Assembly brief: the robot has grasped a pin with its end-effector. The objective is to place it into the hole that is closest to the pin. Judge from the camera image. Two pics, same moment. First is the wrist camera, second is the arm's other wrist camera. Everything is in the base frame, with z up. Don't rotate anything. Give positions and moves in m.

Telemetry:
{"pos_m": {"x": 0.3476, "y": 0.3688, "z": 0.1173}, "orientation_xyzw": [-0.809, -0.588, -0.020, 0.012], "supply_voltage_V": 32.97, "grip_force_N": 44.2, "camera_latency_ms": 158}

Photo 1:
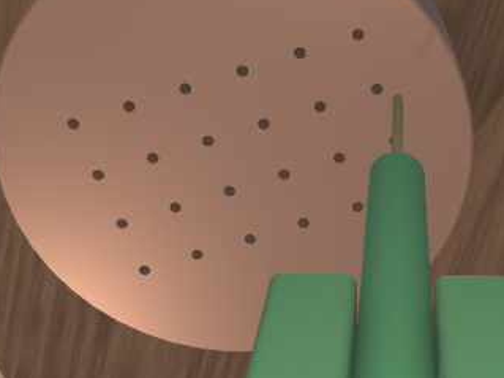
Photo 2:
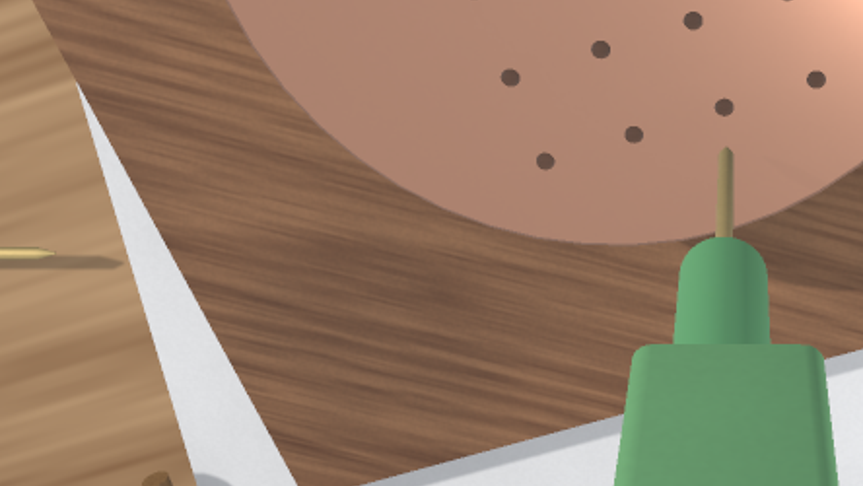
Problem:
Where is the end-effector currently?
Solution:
{"x": 0.3476, "y": 0.3688, "z": 0.1173}

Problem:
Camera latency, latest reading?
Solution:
158 ms
